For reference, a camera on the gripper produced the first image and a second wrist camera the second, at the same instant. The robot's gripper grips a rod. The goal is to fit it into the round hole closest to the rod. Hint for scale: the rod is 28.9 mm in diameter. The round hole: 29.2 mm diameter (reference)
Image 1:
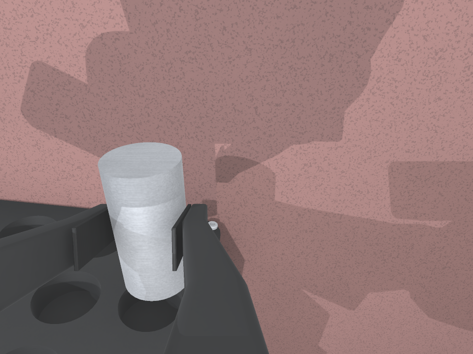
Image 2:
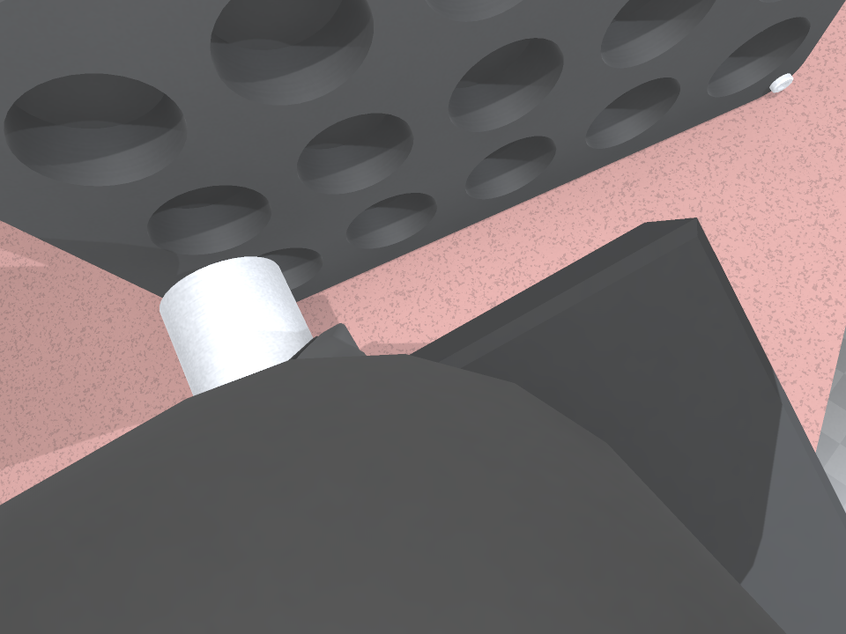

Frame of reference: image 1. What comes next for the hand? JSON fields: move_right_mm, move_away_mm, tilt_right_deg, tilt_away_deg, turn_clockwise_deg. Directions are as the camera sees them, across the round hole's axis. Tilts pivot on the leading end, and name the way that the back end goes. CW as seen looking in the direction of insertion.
{"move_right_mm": -3.8, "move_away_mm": -1.4, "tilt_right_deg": 5, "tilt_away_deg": -3, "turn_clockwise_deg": 0}
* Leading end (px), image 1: (158, 274)
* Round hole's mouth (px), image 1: (150, 303)
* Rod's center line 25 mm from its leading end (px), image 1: (151, 229)
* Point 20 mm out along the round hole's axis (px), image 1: (149, 273)
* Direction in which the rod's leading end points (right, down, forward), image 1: [-0.01, 0.87, 0.49]
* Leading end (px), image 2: (222, 292)
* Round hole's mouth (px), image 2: (212, 222)
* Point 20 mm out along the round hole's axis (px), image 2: (234, 294)
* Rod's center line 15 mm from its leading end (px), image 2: (246, 346)
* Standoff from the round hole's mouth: 17.1 mm
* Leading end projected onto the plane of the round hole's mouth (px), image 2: (204, 231)
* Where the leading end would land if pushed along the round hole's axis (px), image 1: (159, 299)

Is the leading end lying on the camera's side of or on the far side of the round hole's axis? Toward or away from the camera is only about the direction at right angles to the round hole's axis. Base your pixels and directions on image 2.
Far side

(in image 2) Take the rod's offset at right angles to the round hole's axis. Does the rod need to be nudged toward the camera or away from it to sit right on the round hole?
Toward it
